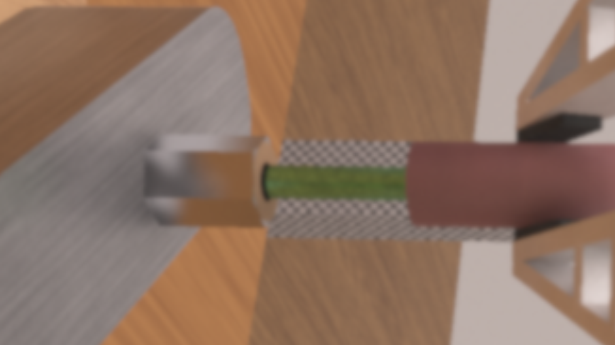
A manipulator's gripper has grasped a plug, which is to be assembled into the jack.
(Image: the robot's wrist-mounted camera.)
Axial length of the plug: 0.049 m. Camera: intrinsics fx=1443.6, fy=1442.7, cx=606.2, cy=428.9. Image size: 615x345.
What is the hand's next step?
It's lined up and straight, so guide it straight in.

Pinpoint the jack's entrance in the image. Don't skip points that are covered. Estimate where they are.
[266, 181]

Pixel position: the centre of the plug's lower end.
[267, 181]

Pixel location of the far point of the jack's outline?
[272, 182]

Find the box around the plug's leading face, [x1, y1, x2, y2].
[263, 169, 270, 193]

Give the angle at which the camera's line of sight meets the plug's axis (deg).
71°

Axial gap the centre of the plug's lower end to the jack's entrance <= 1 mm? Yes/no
Yes

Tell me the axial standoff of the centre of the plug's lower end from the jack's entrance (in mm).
0.2 mm

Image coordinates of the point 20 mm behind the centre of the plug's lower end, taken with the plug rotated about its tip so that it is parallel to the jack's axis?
[432, 184]
